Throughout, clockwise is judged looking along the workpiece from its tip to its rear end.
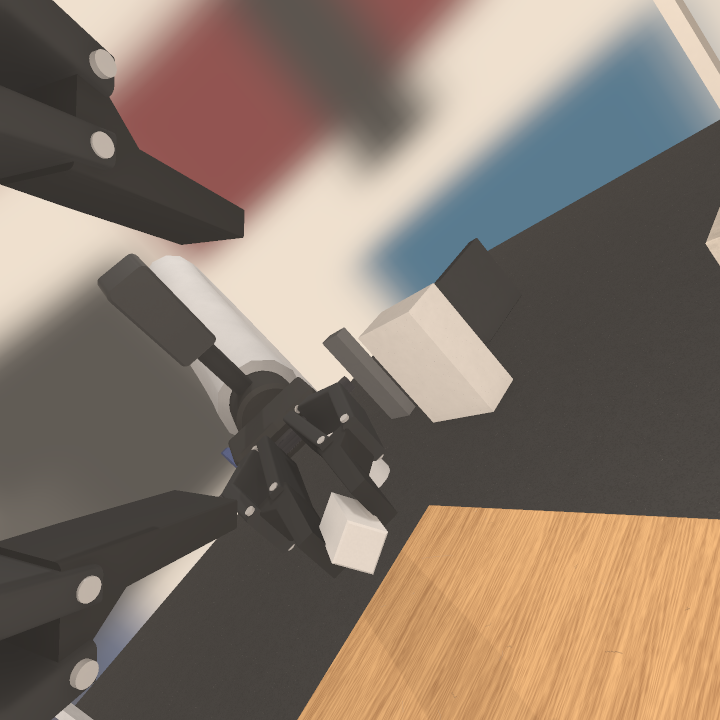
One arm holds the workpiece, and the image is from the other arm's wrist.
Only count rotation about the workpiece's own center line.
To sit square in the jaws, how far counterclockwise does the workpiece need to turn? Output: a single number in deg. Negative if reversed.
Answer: -27
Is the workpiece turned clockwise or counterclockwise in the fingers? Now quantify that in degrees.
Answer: Counterclockwise, 27°
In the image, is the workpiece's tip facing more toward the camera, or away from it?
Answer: Toward
